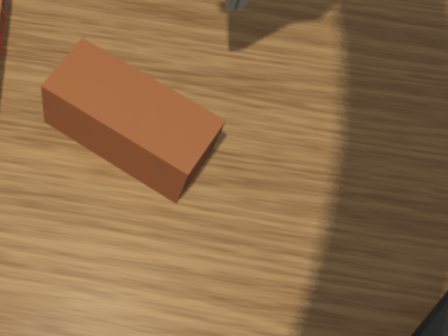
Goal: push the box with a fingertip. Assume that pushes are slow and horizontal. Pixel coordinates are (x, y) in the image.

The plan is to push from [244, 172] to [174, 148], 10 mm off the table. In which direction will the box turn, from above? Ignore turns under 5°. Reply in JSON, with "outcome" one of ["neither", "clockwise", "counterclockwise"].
{"outcome": "neither"}
